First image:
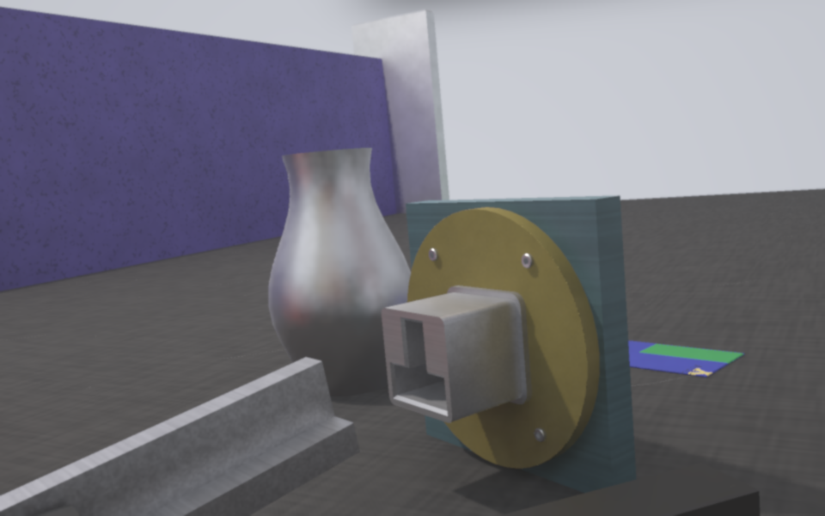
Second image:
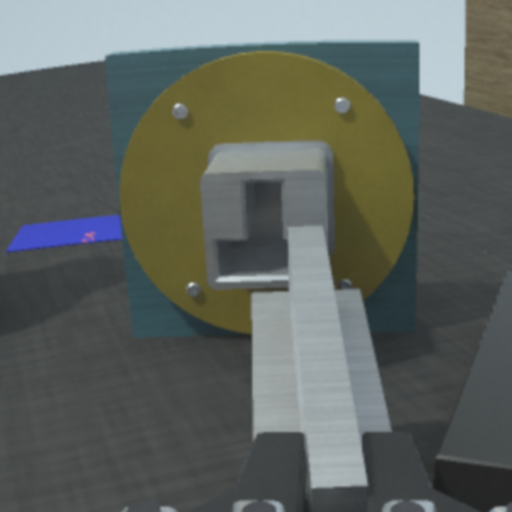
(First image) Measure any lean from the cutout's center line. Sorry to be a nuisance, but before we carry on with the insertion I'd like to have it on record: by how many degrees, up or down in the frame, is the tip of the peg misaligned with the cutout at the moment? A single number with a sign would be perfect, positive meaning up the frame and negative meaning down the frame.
+9.2°
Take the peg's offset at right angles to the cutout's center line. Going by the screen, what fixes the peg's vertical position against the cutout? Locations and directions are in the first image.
Bring it higher
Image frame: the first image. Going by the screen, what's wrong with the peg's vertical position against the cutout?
It's low
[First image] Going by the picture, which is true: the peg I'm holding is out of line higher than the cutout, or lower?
lower
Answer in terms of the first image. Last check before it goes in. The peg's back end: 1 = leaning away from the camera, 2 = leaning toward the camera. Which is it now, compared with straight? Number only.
2
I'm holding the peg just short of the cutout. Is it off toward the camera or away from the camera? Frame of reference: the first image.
It's off toward the camera.
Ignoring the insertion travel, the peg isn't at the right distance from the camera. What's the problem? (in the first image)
It's too close to the camera.
